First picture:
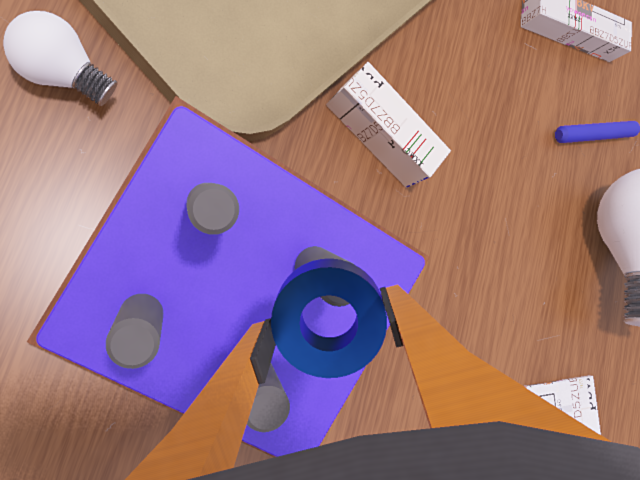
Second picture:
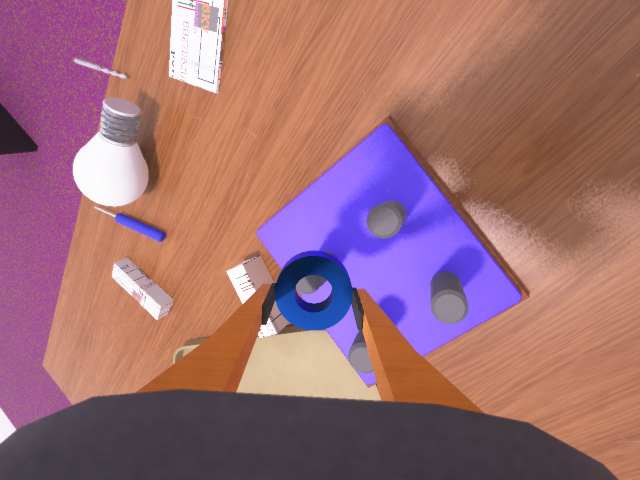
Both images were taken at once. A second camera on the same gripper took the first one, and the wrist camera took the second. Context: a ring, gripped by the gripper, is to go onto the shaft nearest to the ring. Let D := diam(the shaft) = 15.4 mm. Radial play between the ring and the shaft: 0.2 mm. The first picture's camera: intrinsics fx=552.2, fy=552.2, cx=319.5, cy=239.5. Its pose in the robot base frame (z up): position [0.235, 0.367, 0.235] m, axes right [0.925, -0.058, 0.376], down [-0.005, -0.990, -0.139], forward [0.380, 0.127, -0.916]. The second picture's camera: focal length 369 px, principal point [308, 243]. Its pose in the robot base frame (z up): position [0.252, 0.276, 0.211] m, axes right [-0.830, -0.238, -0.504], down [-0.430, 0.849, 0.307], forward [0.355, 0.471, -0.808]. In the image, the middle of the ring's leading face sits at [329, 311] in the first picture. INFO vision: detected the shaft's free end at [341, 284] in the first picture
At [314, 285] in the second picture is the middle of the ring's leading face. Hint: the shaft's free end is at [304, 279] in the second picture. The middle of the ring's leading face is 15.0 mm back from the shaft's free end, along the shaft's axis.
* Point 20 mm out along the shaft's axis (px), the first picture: [361, 297]
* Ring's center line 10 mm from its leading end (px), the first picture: [328, 322]
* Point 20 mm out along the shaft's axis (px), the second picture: [289, 290]
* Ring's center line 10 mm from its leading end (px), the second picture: [313, 293]
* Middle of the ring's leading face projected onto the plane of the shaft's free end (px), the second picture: [323, 277]
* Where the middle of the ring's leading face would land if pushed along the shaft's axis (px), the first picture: [317, 300]

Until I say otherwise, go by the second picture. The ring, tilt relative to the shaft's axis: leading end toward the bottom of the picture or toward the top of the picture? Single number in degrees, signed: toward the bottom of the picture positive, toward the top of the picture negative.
-1

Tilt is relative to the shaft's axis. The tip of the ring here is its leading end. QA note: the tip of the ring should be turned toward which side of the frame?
Right

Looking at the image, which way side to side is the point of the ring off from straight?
Left

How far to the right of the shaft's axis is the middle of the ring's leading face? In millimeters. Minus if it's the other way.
9.2

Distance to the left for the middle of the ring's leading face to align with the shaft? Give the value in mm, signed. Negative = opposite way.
9.2

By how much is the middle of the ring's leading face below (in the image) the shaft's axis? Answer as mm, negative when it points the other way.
-1.7

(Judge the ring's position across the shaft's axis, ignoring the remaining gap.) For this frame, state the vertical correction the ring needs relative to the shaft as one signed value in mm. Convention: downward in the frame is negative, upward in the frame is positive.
-1.7 mm

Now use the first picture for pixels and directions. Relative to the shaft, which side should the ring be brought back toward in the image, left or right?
Right

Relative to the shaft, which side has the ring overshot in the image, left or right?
Left
